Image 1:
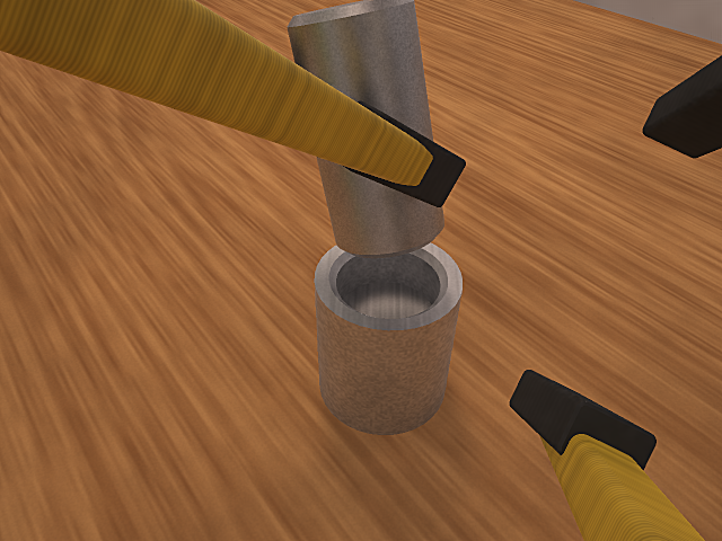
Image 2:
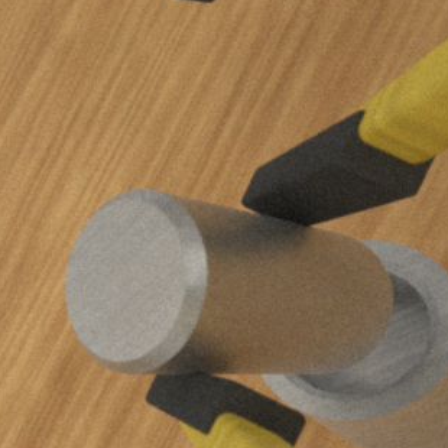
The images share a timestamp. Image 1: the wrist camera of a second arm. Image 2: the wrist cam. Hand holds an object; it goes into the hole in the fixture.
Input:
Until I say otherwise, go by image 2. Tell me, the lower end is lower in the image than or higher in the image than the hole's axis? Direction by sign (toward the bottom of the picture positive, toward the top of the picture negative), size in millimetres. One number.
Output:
0

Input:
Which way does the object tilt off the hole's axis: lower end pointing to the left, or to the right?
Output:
right

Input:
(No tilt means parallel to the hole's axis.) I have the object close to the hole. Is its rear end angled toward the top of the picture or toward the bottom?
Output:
Bottom

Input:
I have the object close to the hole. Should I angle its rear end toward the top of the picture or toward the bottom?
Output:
Top
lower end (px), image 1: (390, 237)
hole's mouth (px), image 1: (388, 276)
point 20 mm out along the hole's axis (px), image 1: (391, 220)
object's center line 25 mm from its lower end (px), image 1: (374, 148)
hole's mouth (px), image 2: (345, 326)
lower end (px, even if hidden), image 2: (318, 303)
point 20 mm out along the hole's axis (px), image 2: (307, 293)
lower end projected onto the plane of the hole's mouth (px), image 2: (345, 326)
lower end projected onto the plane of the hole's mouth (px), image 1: (388, 276)
